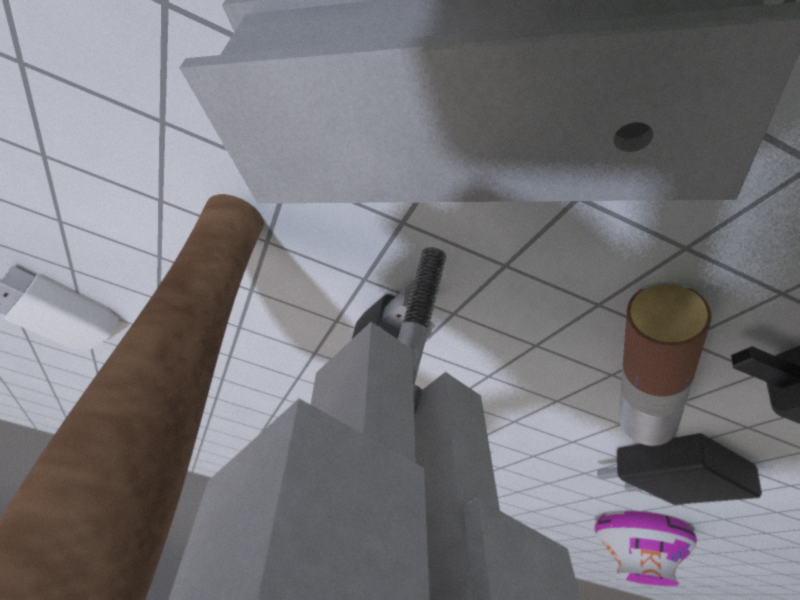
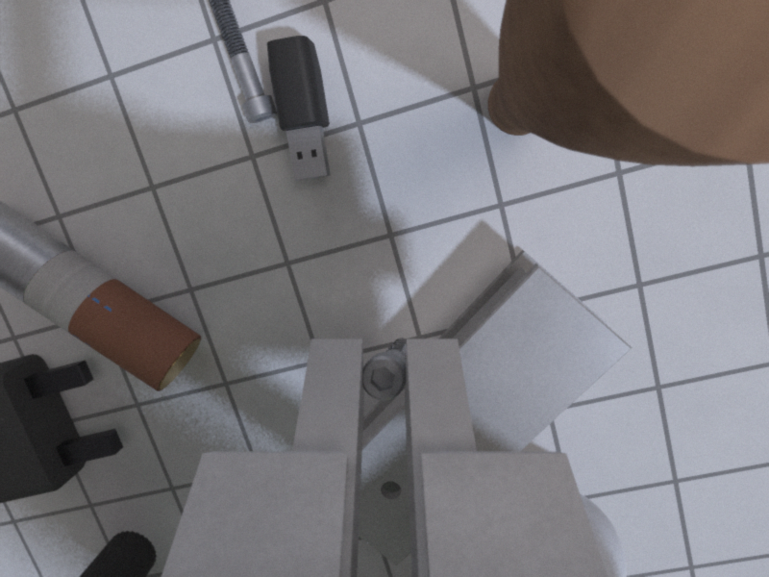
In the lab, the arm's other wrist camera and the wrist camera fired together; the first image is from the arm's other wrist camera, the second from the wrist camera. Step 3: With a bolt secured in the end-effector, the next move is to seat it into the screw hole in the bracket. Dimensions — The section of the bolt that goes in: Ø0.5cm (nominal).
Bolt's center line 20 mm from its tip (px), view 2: (390, 366)
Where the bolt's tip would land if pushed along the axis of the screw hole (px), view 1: (436, 241)
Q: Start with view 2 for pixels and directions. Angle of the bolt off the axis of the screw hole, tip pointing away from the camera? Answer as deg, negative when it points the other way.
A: 10
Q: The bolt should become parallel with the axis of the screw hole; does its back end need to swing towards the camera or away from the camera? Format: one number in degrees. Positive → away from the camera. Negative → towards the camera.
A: 10
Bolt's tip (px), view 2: (402, 348)
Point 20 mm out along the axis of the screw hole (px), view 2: (383, 547)
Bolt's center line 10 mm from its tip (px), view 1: (422, 300)
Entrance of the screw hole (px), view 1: (633, 137)
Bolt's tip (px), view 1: (434, 253)
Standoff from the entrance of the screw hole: 3 mm
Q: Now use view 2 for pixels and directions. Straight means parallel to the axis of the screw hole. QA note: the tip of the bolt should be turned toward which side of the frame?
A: Left
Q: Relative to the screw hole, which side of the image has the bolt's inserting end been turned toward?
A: Right
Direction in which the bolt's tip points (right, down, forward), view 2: [0.14, -0.06, 0.99]
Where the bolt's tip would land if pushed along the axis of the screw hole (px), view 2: (402, 344)
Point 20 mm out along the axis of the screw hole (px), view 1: (641, 246)
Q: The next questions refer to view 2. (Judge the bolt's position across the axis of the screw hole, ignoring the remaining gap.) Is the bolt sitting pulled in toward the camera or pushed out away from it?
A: Pulled in toward the camera, 39 mm.
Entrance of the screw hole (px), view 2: (391, 490)
